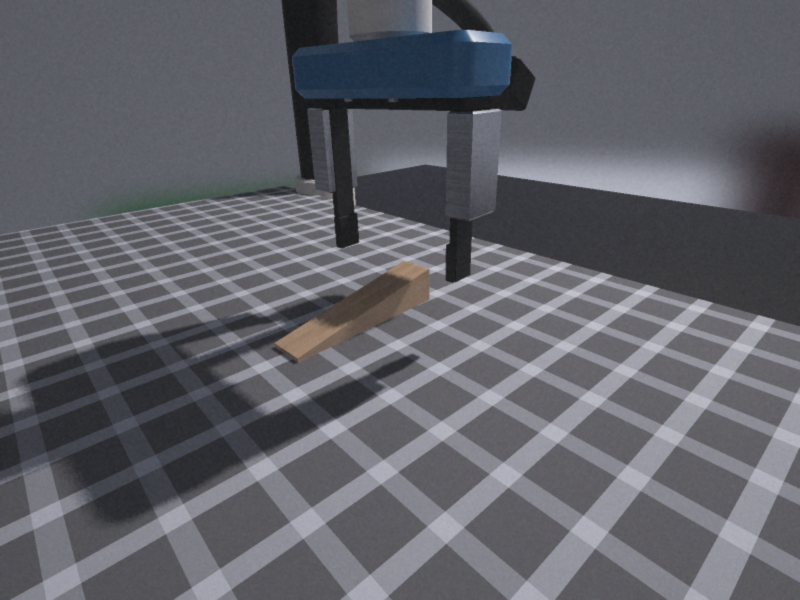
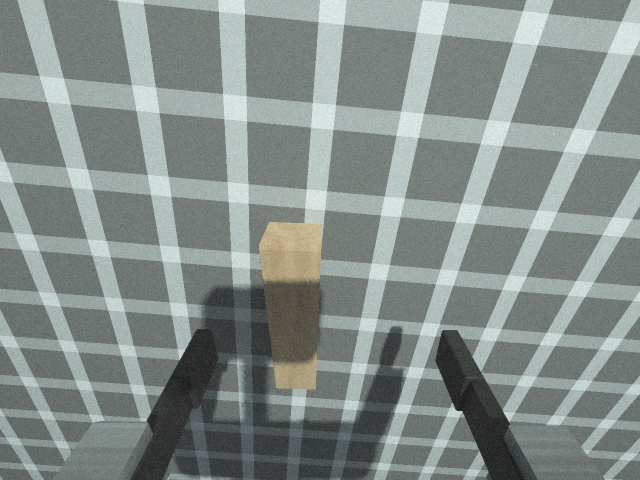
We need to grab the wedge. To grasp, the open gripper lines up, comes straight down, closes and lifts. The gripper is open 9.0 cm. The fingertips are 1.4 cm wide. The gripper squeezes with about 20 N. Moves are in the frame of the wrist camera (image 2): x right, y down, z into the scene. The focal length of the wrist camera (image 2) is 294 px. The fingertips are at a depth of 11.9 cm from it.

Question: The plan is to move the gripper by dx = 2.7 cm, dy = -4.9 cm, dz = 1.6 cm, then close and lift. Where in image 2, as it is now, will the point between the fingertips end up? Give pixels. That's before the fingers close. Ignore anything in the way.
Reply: [384, 225]

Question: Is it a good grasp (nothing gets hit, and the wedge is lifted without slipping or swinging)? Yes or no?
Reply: No

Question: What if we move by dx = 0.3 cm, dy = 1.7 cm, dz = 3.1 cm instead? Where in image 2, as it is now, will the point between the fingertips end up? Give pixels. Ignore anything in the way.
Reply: [330, 355]

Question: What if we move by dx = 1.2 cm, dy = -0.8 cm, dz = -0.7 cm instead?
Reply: [357, 328]

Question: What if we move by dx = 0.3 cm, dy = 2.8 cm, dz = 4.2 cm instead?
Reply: [329, 368]

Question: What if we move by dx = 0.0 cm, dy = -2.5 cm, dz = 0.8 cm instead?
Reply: [325, 279]

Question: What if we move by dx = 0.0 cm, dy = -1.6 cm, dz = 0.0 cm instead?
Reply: [325, 305]

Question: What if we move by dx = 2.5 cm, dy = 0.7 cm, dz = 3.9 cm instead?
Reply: [371, 331]
